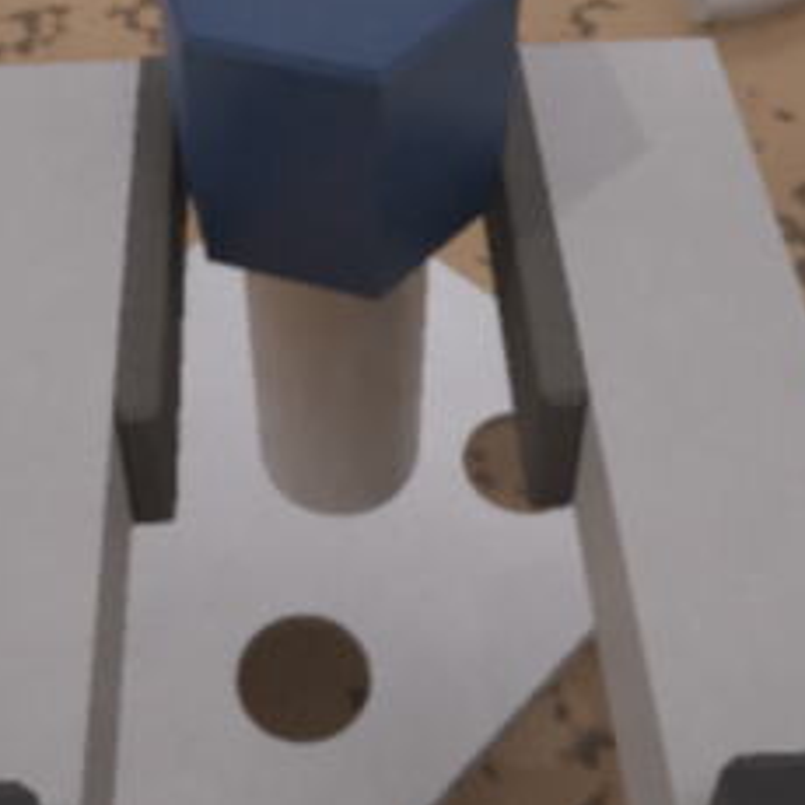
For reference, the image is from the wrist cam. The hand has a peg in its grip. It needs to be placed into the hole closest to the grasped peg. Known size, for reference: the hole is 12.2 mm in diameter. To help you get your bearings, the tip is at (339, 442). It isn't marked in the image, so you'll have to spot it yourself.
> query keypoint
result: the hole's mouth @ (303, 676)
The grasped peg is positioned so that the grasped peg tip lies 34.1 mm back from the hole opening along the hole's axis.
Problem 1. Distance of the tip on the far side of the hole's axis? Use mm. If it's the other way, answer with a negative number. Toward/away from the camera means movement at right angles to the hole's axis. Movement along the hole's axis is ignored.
0.1
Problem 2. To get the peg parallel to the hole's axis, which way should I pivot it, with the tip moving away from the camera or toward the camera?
Toward
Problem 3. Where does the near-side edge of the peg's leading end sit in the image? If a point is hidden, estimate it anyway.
(343, 516)
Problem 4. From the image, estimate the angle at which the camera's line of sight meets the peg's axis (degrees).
30 degrees
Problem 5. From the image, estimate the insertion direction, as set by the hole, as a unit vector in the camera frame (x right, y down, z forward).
[0.03, 0.76, 0.65]
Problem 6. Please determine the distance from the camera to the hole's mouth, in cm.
14.8 cm
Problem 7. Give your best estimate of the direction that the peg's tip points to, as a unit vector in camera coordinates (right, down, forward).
[0.03, 0.69, 0.72]
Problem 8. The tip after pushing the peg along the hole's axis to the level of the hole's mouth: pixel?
(344, 674)
